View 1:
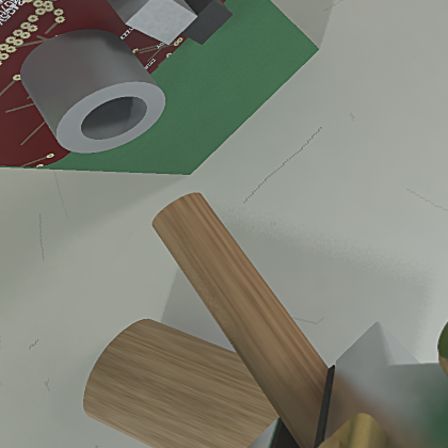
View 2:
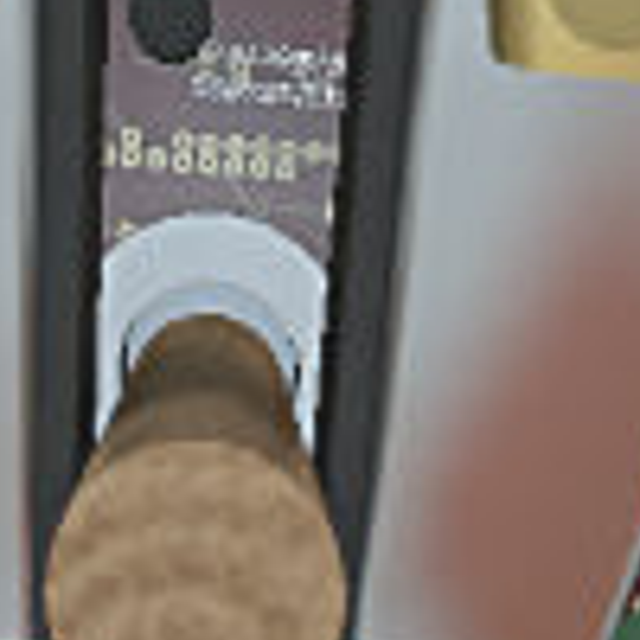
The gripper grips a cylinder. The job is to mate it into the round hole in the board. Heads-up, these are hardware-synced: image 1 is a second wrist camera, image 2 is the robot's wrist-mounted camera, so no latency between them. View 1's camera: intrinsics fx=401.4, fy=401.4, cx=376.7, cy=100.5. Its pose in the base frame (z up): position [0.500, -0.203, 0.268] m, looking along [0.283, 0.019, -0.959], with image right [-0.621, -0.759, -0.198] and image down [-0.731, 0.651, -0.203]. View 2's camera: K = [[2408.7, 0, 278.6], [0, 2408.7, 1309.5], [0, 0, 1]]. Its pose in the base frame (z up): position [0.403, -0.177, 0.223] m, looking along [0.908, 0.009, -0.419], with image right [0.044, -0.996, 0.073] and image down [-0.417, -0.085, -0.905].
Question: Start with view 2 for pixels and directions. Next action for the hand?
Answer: It's lined up and straight, so push it straight in.
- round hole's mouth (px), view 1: x=115, y=118
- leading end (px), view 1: x=177, y=210
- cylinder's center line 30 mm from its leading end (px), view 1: x=302, y=388
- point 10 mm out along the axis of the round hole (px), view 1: x=146, y=163
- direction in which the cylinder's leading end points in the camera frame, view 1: [-0.67, -0.69, 0.28]
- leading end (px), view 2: x=206, y=399
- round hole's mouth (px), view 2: x=209, y=376
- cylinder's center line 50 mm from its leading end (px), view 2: x=198, y=554
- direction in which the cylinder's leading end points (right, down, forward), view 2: [-0.02, -0.43, 0.90]
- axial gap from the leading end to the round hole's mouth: 19.6 mm
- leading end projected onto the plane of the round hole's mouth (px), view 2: x=209, y=371
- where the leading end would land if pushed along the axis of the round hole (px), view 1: x=114, y=118
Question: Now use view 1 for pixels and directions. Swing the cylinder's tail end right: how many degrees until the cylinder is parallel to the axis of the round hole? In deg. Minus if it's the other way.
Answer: -0.4
